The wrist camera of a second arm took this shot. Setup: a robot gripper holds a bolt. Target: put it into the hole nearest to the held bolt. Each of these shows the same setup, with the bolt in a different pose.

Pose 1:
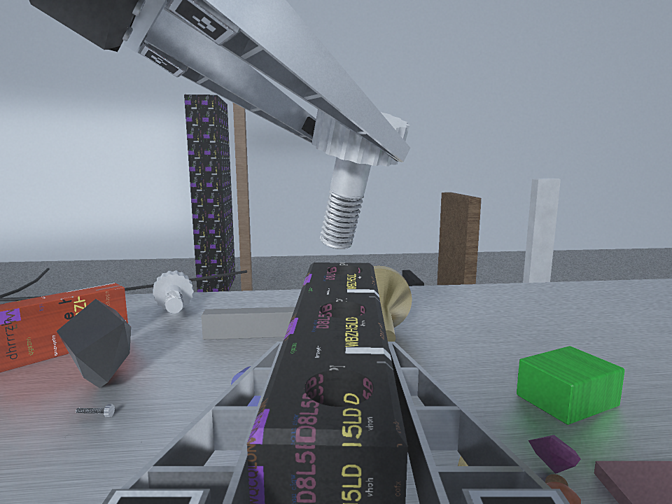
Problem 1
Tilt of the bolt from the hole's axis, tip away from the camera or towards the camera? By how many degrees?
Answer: 14° away
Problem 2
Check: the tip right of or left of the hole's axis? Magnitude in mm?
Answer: 4.3 mm left
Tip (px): [335, 241]
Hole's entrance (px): [345, 269]

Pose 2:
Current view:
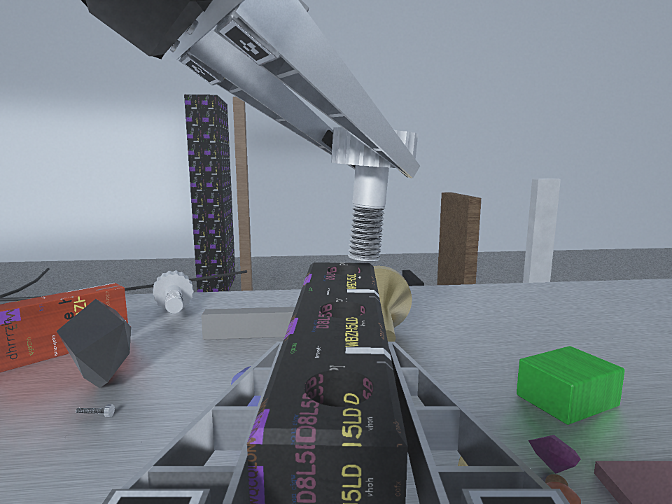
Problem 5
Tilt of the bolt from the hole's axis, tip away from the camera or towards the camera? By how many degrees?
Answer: 1° towards
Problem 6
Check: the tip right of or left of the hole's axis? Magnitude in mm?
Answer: 8.9 mm right
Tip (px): [364, 258]
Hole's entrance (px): [345, 269]

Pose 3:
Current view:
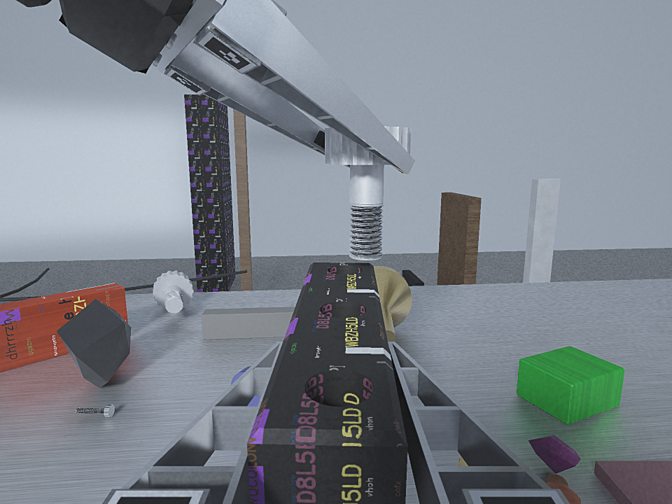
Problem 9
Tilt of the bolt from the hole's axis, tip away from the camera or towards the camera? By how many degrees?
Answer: 0°
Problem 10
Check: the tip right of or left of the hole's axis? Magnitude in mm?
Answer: 9.6 mm right
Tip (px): [365, 257]
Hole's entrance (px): [345, 269]

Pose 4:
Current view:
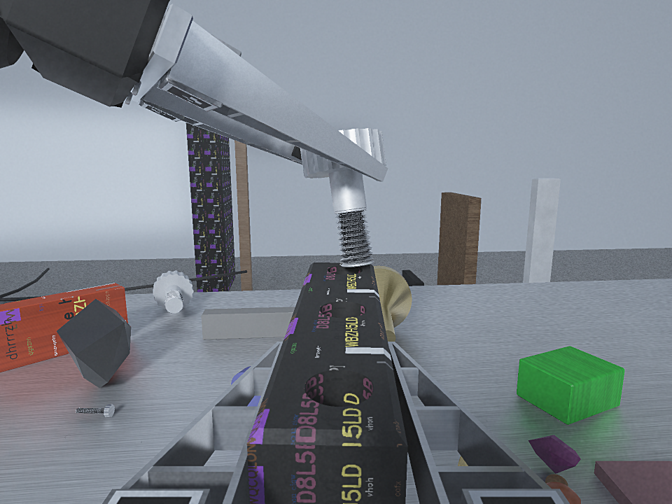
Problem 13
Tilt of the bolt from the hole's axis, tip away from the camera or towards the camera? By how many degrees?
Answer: 8° towards
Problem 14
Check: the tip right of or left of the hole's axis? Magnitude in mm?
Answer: 5.9 mm right
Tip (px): [357, 264]
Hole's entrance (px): [345, 269]

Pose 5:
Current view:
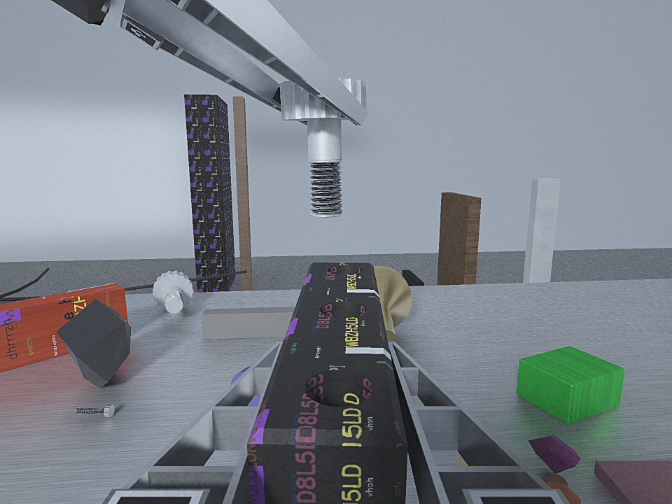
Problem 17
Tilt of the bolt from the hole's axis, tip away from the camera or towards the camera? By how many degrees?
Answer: 2° away
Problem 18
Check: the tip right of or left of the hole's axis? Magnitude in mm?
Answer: 8.8 mm left
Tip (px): [326, 214]
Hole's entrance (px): [345, 269]

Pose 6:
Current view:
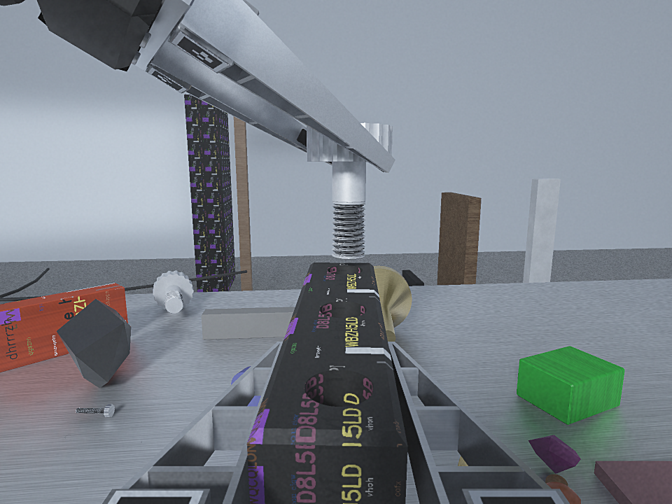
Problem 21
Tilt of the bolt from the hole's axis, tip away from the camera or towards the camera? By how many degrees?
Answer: 2° towards
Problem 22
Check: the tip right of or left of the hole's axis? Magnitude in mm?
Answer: 1.5 mm right
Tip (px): [348, 256]
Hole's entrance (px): [345, 269]

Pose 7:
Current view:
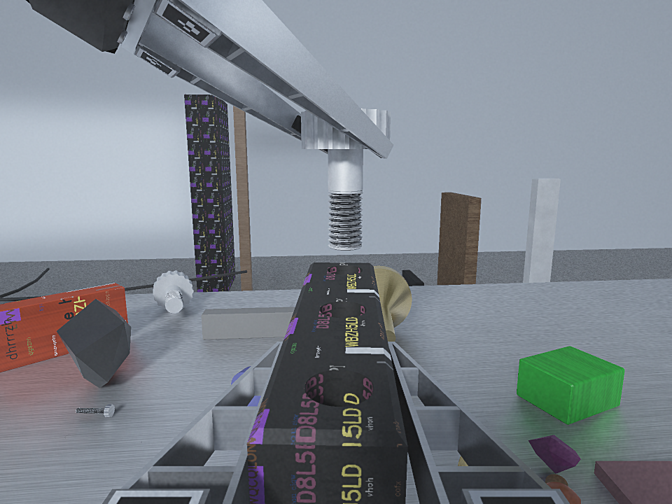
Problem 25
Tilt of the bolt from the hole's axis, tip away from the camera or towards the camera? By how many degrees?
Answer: 0°
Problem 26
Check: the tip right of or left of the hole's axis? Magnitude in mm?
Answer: 0.0 mm
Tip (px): [345, 247]
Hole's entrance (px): [345, 269]

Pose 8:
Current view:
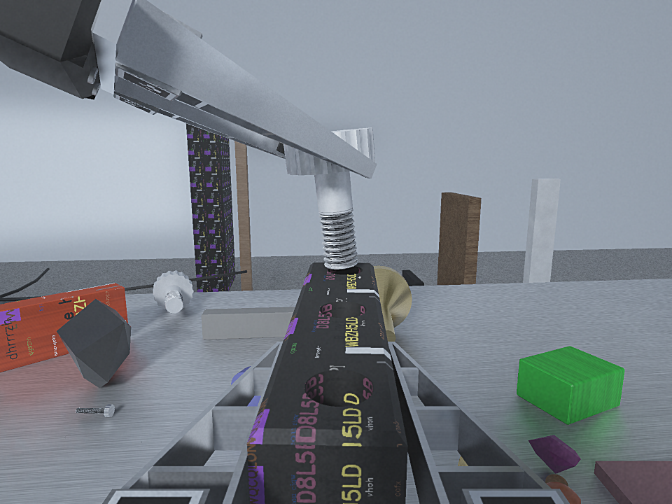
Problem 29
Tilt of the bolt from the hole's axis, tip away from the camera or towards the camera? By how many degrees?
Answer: 3° away
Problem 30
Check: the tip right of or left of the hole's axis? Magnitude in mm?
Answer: 1.7 mm left
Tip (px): [341, 264]
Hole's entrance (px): [345, 269]
